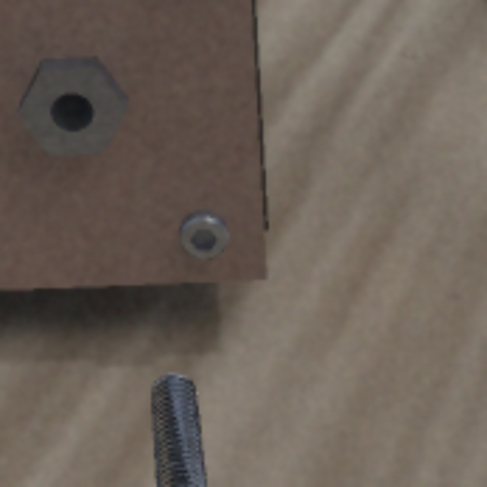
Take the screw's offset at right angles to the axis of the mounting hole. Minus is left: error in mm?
9 mm
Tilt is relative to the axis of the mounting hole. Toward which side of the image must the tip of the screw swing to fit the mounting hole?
Right
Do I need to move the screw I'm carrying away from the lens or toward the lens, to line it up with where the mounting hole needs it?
I need to move it away from the lens.
